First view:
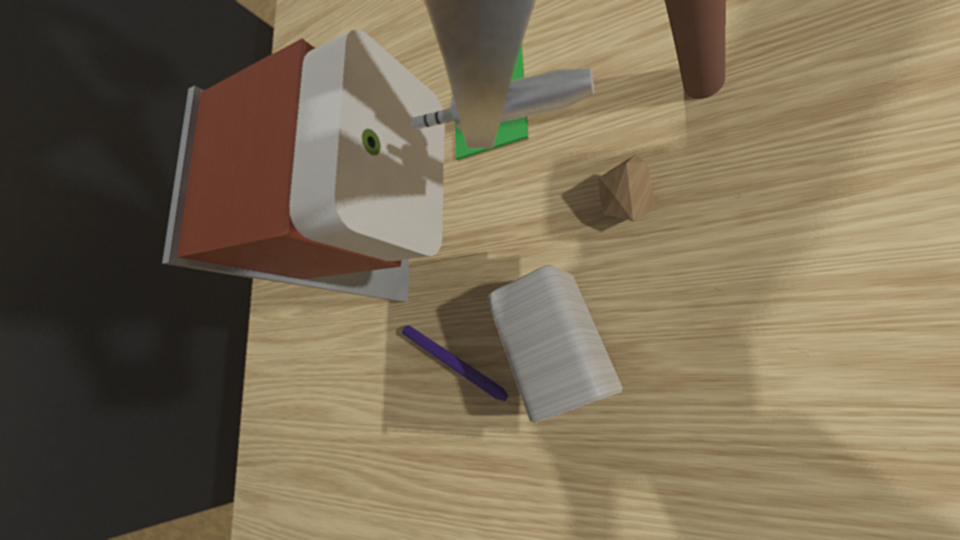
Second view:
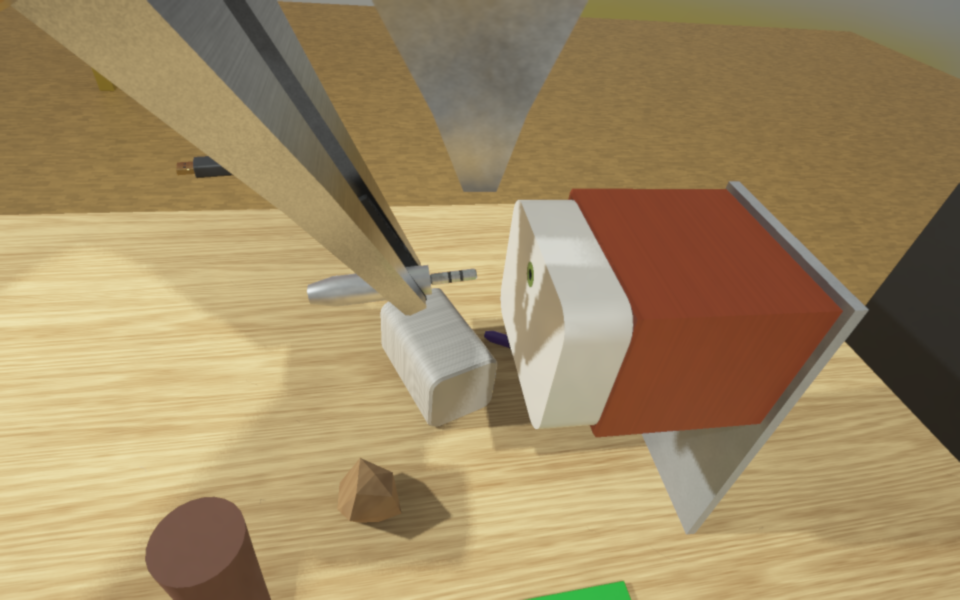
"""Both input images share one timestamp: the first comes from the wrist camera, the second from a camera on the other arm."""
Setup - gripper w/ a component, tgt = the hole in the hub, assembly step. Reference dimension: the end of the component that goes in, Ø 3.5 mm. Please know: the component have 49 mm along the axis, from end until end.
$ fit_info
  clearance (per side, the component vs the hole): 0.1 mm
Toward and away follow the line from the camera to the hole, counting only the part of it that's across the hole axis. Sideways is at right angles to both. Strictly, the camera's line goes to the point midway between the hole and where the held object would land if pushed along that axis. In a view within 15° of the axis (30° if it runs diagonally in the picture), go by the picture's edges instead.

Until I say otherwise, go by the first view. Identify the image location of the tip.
(413, 123)

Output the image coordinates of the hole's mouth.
(371, 142)

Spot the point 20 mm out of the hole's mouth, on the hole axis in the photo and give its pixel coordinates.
(424, 124)

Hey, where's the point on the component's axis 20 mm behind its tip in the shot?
(478, 108)

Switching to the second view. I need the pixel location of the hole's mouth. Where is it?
(530, 274)

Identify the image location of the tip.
(476, 273)

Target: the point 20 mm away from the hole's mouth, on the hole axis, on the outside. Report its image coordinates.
(466, 276)

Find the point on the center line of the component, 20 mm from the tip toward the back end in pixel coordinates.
(410, 282)

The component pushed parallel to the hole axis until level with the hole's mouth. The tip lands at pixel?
(531, 272)

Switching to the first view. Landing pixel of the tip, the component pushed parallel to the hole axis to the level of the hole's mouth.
(368, 138)

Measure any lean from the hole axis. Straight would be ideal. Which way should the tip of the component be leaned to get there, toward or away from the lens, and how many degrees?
Away from the lens, 6°

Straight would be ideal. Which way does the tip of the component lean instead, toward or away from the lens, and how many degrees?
Toward the lens, 6°

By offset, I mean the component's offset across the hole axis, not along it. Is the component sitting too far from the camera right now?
No

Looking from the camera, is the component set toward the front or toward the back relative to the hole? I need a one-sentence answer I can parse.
It is set toward the front.

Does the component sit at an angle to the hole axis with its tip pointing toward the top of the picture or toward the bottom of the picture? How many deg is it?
4° up

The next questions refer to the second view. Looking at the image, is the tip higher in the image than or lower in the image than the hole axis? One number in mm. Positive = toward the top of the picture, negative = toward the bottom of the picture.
0.6

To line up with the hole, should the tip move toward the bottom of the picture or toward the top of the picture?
down
